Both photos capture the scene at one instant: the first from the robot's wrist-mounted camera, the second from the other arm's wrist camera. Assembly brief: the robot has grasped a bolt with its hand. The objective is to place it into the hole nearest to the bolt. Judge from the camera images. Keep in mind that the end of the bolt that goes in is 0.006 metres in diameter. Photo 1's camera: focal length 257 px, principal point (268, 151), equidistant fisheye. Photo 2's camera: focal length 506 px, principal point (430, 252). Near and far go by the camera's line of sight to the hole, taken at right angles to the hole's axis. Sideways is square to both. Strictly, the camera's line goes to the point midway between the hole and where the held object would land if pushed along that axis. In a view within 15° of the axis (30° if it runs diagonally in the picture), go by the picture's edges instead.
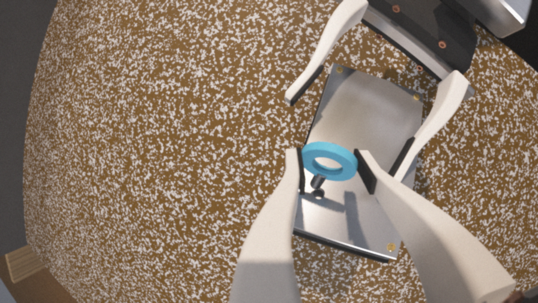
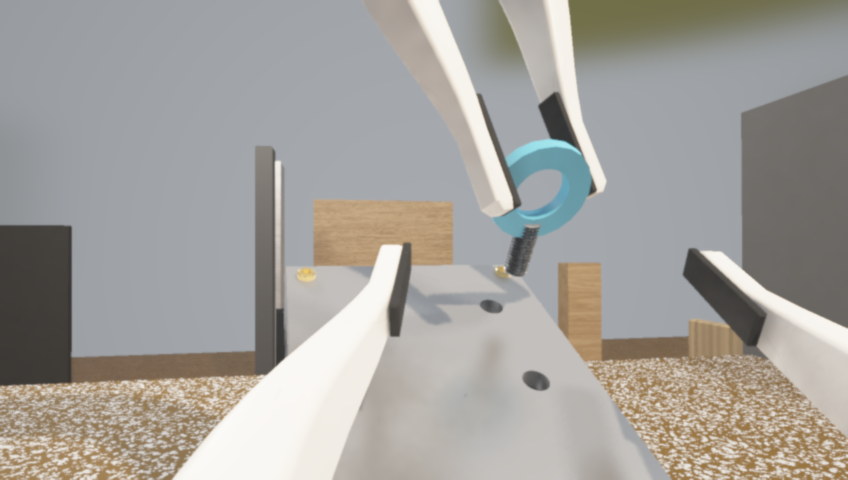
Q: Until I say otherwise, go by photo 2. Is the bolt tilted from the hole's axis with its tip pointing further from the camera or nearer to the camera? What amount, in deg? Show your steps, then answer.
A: Tip at (515, 270)
30 mm back along its center line: (545, 167)
If it were straight, that would be at (545, 159)
The difference has a component of 5.9 px nearer to the camera
At about 1.29 px/mm, that's 5.9 / 1.29 = 4.6 mm
Its tail end leans asin(4.6 / 30) = 9° that way, so its tip points further from the camera
=> 9° further
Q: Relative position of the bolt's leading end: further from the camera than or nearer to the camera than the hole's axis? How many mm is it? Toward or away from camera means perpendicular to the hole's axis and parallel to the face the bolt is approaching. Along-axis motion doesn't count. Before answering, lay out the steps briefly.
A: Photo 2: tip at (515, 270), hole at (491, 306)
Photo 1: tip at (315, 184), hole at (319, 193)
Let g be the gap along the axis, d the offset away from photo 2's camera, and s the offset to the right in photo 2
s ≈ 3.5 mm
In photo 2 it looks 10.5 mm out along the axis: 0.84 g + 0.55 d - 0.01 s = 10.5
In photo 1 it looks 2.9 mm out along the axis: 0.26 g - 0.92 d + 0.29 s = 2.9
Solving: g = 11.7 mm, d = 1.3 mm
=> 1.3 mm further
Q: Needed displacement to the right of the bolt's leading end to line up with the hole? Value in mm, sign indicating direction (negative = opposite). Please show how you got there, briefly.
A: Tip at (515, 270), hole at (491, 306)
Gap along the axis ≈ 11.7 mm
Pushed straight in, it lands at (505, 307)
Its miss has a component of 13.4 px to the right
Scale that way ≈ 3.77 px/mm
Offset = 13.4 / 3.77 = 3.6 mm
=> -3.6
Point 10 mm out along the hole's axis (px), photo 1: (321, 188)
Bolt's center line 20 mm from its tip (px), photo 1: (325, 167)
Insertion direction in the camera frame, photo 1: [0.05, 0.38, 0.92]
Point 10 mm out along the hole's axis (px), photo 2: (499, 275)
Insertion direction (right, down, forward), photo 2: [-0.15, 0.86, 0.48]
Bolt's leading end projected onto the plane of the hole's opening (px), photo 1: (312, 189)
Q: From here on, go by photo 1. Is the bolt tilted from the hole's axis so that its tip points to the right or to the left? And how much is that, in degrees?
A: 2° left
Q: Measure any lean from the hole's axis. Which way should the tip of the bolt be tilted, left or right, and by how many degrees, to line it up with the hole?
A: Right, 2 degrees
